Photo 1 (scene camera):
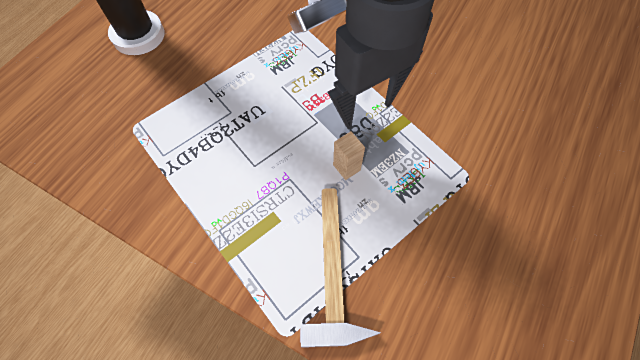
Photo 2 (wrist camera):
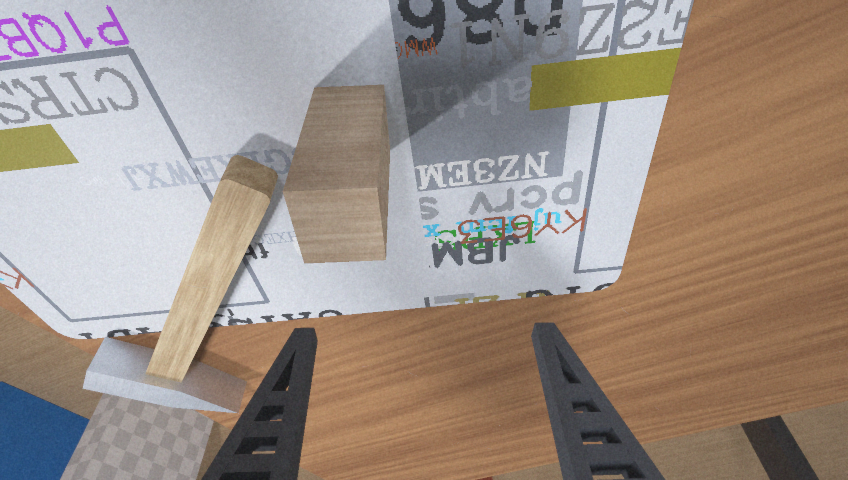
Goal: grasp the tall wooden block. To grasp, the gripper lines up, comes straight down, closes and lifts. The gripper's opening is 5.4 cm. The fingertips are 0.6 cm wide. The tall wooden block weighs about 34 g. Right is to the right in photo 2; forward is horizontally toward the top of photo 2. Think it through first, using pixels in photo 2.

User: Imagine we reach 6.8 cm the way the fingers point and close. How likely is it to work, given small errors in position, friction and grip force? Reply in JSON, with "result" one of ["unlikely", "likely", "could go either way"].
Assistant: Open fingertips: (342, 172) and (494, 170)
Their height above the table: 4.0 cm
Way in: a finger hits the tall wooden block at (317, 216).
Answer: {"result": "unlikely"}
